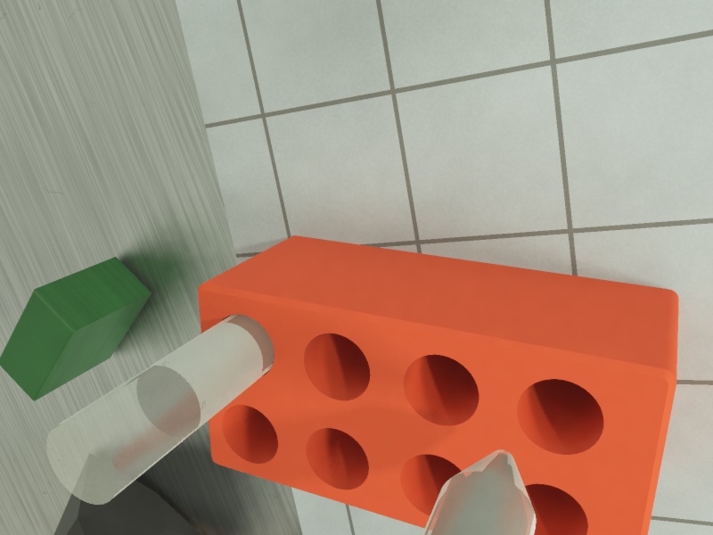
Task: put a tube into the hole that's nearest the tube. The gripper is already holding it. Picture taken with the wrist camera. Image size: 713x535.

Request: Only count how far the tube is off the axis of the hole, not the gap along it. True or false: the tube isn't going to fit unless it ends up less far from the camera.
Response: True

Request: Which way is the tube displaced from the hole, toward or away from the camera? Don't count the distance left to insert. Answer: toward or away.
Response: away

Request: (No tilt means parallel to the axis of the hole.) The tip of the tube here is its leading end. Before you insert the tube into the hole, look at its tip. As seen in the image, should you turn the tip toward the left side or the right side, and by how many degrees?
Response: The right side, 3 degrees

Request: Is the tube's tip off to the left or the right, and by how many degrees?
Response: The left, 3°

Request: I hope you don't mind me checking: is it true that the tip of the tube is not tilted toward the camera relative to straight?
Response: No

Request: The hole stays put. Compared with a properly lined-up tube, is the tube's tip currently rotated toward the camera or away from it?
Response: The tip is rotated 3° toward the camera.

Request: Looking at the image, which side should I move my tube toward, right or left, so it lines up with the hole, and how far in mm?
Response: Right, 8 mm

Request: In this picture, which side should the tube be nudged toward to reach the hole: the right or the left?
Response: It should be nudged toward the right.
